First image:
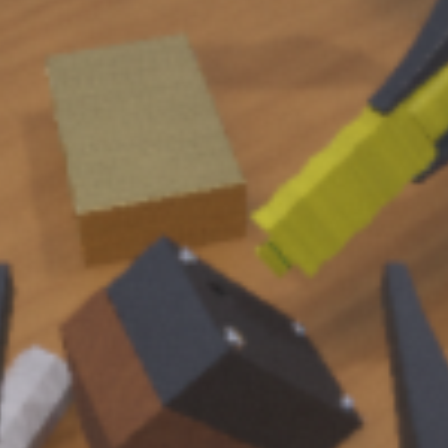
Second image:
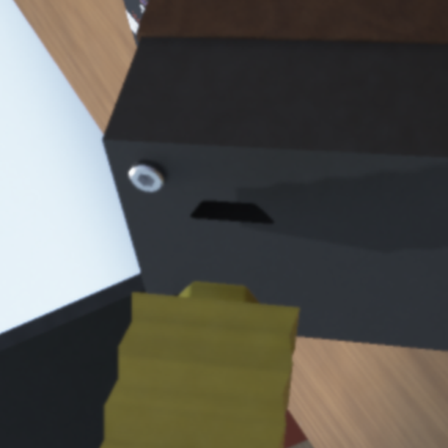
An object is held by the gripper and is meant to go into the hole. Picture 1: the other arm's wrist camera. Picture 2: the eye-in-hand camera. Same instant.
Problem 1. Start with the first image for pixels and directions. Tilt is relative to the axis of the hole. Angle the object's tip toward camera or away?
away
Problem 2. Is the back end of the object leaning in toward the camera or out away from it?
away
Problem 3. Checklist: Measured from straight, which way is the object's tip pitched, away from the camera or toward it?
The tip is pitched 11° toward the camera.
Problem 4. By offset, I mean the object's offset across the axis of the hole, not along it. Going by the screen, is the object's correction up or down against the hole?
The correction is up on the screen.
